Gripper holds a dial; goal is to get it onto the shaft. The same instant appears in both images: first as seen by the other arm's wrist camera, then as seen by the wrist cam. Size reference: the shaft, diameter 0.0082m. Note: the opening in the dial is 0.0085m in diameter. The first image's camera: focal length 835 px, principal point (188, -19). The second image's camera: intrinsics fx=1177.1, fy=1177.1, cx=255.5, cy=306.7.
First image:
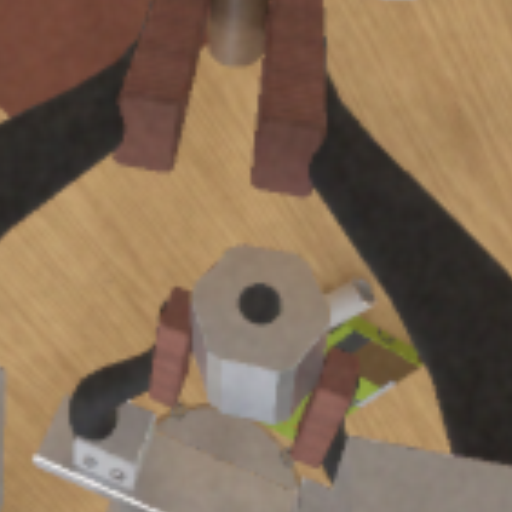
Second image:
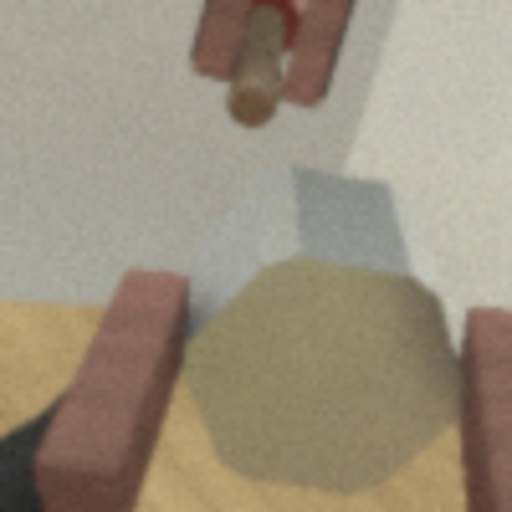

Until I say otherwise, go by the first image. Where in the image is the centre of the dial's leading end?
(260, 303)

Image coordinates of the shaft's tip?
(234, 53)

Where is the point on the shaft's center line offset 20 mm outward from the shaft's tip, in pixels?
(226, 140)

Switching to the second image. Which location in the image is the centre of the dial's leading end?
(313, 275)

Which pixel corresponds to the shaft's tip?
(251, 105)

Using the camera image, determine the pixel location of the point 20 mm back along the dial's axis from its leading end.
(324, 371)

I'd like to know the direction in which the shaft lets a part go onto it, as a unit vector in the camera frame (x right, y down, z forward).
[0.05, -0.46, 0.89]

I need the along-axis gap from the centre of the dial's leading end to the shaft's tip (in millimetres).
62.9 mm

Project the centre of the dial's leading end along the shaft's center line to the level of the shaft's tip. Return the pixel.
(316, 101)

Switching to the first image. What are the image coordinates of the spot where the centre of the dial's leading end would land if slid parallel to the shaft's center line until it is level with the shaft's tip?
(298, 79)

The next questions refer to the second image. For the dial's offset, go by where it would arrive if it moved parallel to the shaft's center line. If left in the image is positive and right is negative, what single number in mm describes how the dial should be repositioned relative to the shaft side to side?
+10.2 mm

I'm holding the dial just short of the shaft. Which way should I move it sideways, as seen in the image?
Left.

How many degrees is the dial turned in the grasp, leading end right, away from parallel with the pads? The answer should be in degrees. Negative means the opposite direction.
-6

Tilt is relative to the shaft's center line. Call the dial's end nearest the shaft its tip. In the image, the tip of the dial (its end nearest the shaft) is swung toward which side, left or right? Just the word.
left

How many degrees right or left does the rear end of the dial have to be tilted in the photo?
3° left.

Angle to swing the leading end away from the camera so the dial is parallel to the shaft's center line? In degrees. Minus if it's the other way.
1

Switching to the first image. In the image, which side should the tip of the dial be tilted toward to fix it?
Right

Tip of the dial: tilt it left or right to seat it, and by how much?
Right by 4°
